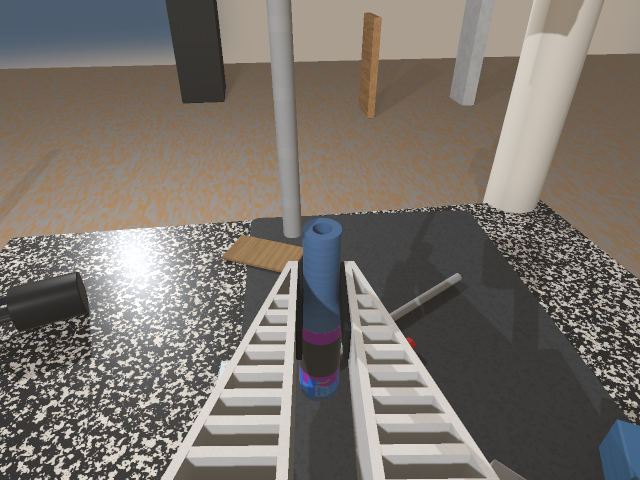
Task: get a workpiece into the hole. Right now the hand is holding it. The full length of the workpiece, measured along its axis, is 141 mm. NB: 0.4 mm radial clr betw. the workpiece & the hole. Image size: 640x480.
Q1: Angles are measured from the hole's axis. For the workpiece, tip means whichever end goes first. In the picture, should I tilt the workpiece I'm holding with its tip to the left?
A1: Yes

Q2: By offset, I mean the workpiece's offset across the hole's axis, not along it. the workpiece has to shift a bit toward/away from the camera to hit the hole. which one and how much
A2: away, 4.1 mm

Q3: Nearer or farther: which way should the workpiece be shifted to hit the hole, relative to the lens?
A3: Farther

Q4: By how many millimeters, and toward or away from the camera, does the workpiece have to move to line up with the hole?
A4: 4.1 mm away from the camera.

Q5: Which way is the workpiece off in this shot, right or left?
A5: It's off to the left.
